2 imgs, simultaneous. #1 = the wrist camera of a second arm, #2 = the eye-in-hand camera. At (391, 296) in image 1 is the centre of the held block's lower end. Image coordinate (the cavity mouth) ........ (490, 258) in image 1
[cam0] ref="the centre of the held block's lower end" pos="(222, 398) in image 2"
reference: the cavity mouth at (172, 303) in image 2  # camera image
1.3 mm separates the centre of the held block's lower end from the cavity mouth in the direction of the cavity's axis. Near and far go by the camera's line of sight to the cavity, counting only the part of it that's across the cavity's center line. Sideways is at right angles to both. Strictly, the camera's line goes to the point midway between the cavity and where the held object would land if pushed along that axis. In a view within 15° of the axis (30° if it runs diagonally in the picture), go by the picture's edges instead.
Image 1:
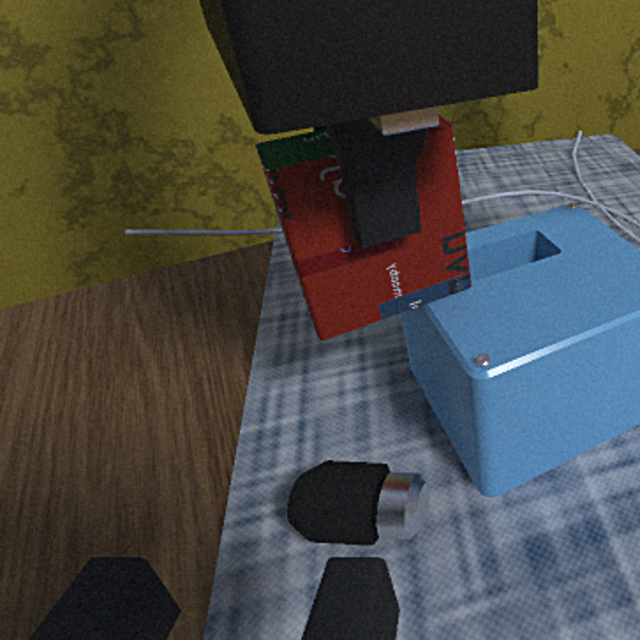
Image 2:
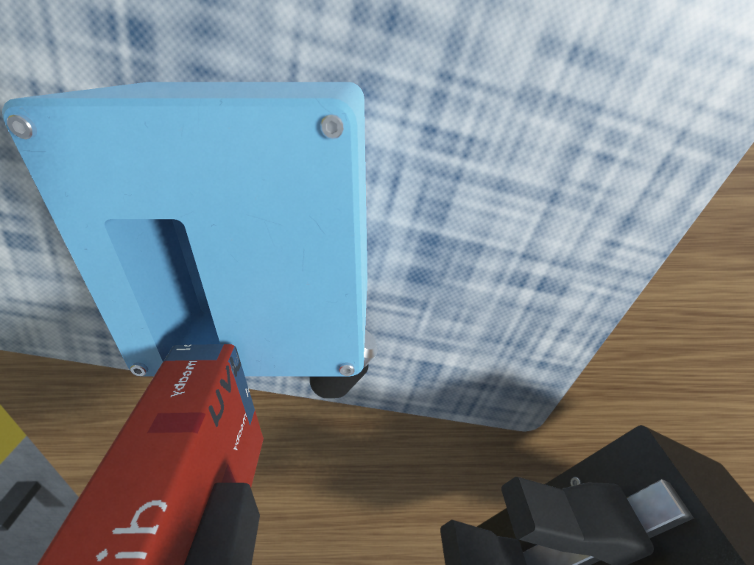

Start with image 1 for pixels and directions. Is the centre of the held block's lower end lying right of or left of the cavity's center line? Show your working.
Leading end at (391, 296), cavity at (490, 258)
Gap along the axis ≈ 1.3 mm
Pushed straight in, it lands at (392, 299)
Its miss has a component of 102.1 px left
Scale that way ≈ 2.82 px/mm
Offset = 102.1 / 2.82 = 36.2 mm
Answer: left
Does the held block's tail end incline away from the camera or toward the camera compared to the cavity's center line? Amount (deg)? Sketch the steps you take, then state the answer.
Leading end at (391, 296)
10 mm back along its center line: (386, 273)
If it were straight, that would be at (387, 272)
The difference has a component of 0.6 px toward the camera
At about 1.65 px/mm, that's 0.6 / 1.65 = 0.4 mm
Its tail end leans asin(0.4 / 10) = 2° that way, so its leading end points away from the camera
Answer: 2 degrees toward
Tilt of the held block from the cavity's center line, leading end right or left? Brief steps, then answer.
Leading end at (391, 296)
10 mm back along its center line: (386, 273)
If it were straight, that would be at (387, 272)
The difference has a component of 0.8 px left
At about 3.12 px/mm, that's 0.8 / 3.12 = 0.3 mm
Its tail end leans asin(0.3 / 10) = 2° that way, so its leading end points right
Answer: right
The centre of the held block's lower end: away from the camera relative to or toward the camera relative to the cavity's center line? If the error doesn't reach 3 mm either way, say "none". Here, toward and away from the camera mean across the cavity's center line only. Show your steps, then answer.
Image 1: leading end at (391, 296), cavity at (490, 258)
Image 2: leading end at (222, 398), cavity at (172, 303)
Let g be the gap along the axis, d the offset away from image 1's camera, and s the offset to the right in image 1
s ≈ -36.3 mm
In image 1 it looks -10.6 mm out along the axis: 0.84 g + 0.54 d + 0.05 s = -10.6
In image 2 it looks 32.4 mm across the axis (right is positive): -0.9 d - 0.44 s = 32.4
Solving: g = 1.3 mm, d = -18.3 mm
Answer: toward
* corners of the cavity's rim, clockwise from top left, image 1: (414, 265), (537, 229), (563, 252), (434, 293)
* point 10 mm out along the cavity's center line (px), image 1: (489, 236)
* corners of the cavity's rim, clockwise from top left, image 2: (101, 219), (182, 219), (227, 367), (165, 367)
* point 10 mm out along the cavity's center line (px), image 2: (155, 324)
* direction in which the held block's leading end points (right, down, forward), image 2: [-0.02, -0.56, 0.83]
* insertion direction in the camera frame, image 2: [0.00, -0.53, 0.85]
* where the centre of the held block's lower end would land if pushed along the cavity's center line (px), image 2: (224, 395)
